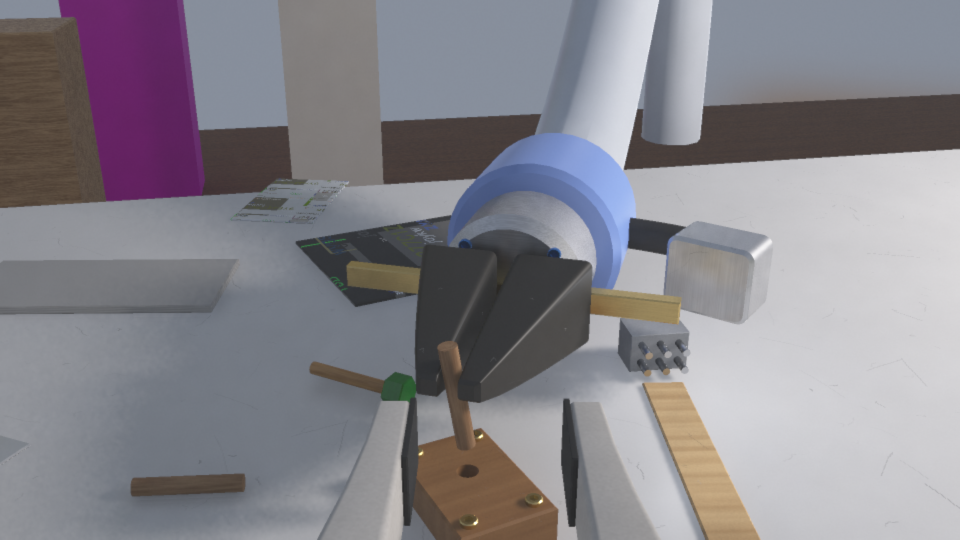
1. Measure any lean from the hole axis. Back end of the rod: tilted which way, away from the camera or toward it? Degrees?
Toward the camera, 2°
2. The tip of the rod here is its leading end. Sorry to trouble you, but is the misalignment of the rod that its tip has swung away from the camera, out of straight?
Yes
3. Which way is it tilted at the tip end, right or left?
right
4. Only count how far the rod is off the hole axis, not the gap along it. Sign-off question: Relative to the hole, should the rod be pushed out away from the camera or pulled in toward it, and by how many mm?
Out away from the camera, 2 mm
